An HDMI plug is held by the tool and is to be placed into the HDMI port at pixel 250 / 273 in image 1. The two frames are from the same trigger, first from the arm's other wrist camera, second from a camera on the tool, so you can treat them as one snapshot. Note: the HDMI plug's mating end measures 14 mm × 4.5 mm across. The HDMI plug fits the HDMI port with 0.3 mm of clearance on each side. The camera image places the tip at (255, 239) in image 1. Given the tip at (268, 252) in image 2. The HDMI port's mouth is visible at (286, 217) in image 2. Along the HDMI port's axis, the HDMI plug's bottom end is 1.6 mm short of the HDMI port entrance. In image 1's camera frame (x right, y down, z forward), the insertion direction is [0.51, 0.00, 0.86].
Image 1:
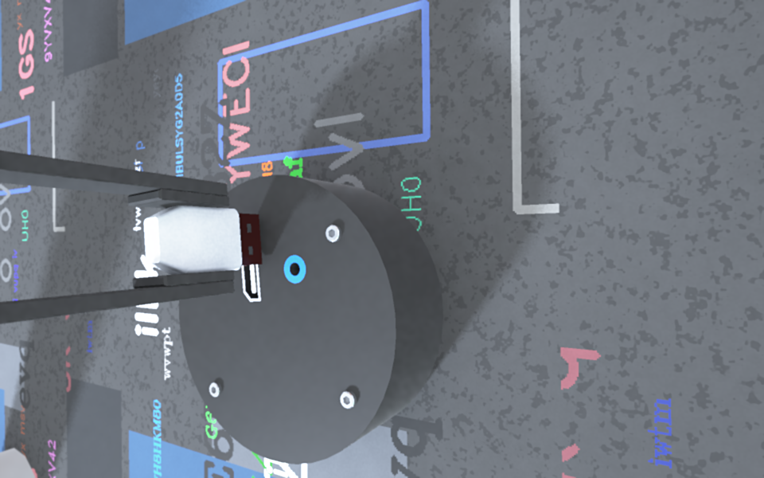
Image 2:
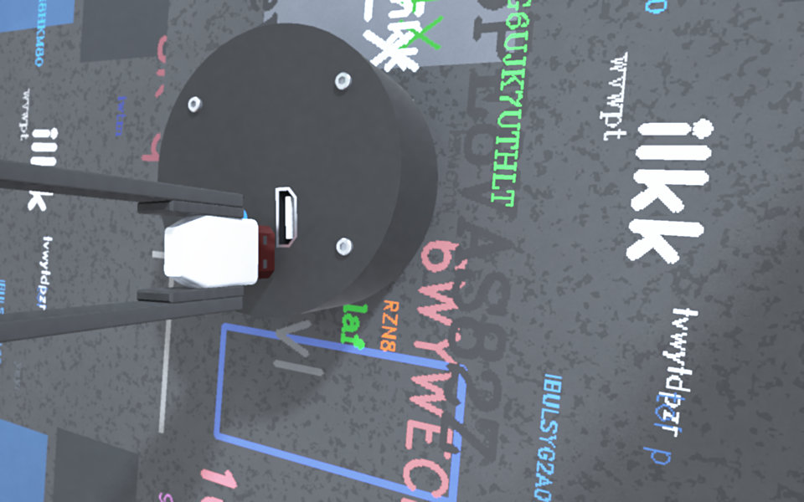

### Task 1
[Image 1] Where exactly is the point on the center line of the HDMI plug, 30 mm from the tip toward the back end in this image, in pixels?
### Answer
(158, 240)
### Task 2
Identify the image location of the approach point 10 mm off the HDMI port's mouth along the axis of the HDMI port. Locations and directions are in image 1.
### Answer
(222, 275)
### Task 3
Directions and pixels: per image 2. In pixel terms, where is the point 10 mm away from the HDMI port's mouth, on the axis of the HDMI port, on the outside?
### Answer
(262, 214)
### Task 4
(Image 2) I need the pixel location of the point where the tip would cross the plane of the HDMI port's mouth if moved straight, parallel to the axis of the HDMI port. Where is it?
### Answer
(272, 252)
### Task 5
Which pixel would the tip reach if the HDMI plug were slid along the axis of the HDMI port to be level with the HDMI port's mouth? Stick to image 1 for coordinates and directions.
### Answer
(259, 239)
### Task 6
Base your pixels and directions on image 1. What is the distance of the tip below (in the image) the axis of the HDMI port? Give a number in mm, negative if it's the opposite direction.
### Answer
-9.5
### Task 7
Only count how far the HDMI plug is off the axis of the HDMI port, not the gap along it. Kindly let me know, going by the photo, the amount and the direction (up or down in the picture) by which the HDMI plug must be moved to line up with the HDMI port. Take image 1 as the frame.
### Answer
Down, 9.5 mm
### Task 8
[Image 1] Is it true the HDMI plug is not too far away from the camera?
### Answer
Yes
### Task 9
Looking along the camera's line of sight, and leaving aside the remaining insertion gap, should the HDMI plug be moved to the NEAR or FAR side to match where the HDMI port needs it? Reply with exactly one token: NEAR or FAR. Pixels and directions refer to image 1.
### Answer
FAR
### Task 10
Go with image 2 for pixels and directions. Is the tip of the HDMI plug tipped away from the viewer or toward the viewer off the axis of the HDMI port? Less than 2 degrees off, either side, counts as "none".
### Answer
none
